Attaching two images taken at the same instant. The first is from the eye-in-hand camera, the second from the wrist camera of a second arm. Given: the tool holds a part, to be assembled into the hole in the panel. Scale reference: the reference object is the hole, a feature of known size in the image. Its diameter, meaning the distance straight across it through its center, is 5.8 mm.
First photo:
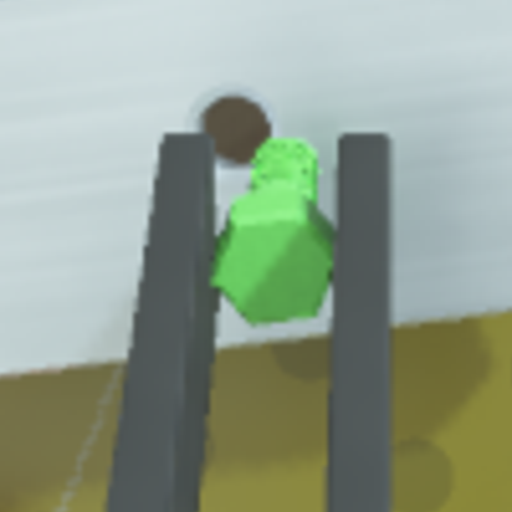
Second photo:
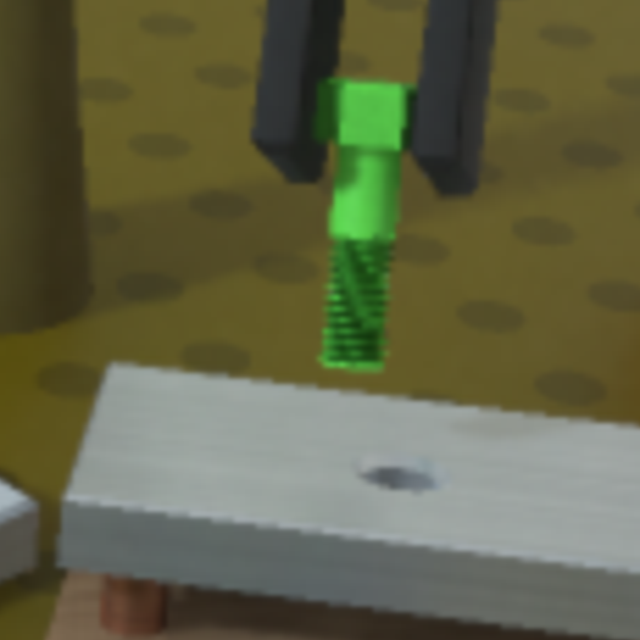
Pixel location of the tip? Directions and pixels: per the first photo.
(286, 167)
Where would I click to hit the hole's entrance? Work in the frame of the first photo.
(232, 133)
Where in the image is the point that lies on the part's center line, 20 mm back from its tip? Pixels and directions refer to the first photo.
(274, 263)
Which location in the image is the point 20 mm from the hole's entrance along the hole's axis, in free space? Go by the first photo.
(195, 162)
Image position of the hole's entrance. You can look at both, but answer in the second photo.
(401, 471)
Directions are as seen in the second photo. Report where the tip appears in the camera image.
(352, 365)
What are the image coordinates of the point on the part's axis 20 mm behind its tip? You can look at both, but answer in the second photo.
(373, 100)
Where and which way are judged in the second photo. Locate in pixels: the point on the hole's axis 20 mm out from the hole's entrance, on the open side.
(432, 218)
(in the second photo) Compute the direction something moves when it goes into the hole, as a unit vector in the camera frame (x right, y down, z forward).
[-0.08, 0.96, 0.28]
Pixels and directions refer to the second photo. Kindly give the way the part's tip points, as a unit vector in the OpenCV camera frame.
[-0.07, 1.00, 0.06]
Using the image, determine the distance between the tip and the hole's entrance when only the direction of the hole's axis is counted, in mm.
7.1 mm
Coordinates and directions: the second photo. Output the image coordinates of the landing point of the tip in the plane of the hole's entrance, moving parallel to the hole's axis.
(342, 452)
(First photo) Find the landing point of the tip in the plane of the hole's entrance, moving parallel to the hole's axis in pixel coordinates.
(295, 156)
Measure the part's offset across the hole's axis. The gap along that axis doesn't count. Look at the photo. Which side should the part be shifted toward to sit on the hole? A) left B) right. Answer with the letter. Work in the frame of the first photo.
A
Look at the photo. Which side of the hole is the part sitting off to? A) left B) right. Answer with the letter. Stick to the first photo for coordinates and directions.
B
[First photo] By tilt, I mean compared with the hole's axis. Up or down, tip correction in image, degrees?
Down 12.0°
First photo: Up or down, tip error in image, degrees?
Up 12.0°
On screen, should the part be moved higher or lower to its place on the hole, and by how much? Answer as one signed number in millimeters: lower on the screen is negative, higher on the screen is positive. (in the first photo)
+1.8 mm
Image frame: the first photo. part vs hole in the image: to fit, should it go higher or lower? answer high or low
high
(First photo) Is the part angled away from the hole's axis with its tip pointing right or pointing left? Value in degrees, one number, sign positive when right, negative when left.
-3.7
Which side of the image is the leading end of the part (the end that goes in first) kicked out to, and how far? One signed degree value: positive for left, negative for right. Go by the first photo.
3.7°
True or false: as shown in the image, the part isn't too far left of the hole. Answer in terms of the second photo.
False
